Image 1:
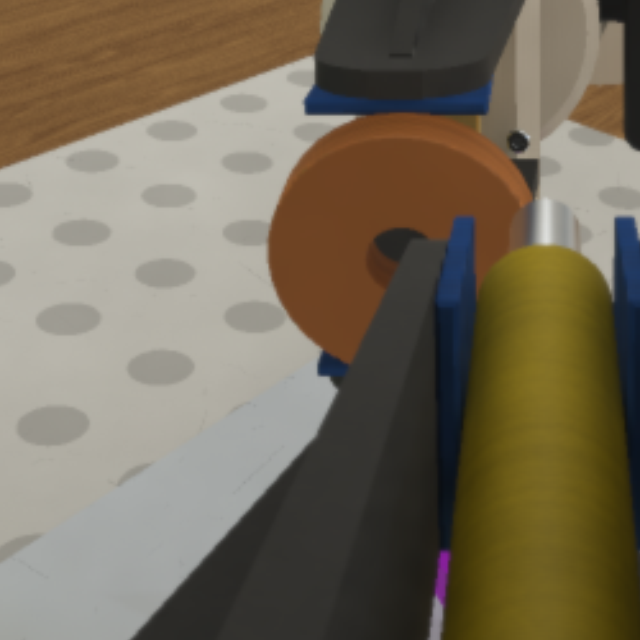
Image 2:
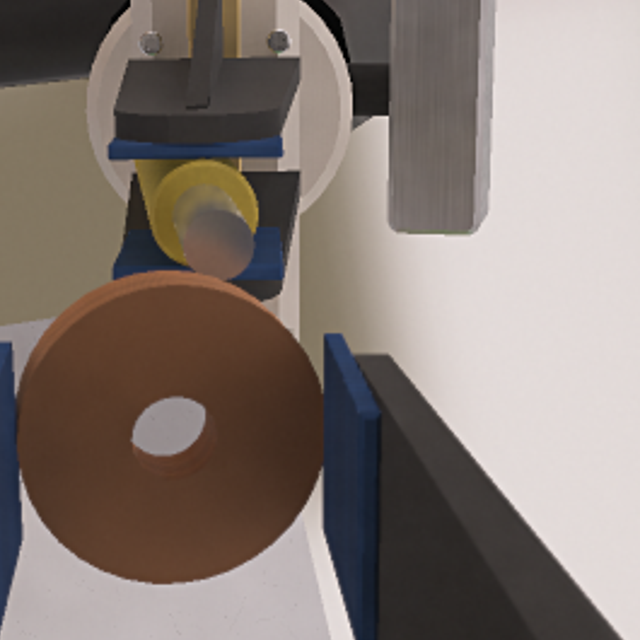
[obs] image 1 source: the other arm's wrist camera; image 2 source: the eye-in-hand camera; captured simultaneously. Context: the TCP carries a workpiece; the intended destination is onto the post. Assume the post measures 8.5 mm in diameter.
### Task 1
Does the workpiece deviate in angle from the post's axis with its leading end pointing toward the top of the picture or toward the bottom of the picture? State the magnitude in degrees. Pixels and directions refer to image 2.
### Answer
down, 0.2°

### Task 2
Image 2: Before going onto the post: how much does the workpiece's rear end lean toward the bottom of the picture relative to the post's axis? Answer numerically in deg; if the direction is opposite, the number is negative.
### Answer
-0.2

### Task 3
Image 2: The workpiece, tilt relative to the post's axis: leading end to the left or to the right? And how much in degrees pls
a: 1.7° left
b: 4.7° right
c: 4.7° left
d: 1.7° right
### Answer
c

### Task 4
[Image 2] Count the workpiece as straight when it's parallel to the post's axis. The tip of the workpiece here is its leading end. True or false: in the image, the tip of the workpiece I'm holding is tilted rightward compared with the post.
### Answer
False

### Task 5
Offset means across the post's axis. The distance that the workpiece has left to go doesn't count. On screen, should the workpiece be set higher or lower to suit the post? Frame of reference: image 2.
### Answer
higher

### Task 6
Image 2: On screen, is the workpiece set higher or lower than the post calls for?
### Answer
lower
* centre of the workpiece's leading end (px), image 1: (402, 261)
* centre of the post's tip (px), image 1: (544, 231)
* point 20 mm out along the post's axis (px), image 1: (545, 177)
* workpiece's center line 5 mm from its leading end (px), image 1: (405, 243)
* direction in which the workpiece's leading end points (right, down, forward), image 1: [0.00, 0.44, -0.90]
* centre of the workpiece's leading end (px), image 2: (164, 416)
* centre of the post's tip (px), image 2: (218, 245)
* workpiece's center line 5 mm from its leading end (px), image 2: (170, 429)
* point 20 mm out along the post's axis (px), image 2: (235, 280)
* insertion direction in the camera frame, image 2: [-0.08, -0.26, 0.96]
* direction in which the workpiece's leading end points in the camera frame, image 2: [-0.16, -0.26, 0.95]
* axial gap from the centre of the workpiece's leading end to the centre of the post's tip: 8.8 mm
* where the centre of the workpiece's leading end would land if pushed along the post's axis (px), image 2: (160, 395)
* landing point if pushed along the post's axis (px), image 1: (396, 288)

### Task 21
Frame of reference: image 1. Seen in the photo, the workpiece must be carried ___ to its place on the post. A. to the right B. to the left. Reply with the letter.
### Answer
A

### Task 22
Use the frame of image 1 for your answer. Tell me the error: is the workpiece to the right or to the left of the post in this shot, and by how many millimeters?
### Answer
To the left, 17.1 millimeters

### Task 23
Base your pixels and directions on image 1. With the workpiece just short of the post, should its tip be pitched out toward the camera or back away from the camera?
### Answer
Out toward the camera

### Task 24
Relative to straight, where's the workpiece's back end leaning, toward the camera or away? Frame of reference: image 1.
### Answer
It's leaning toward the camera.
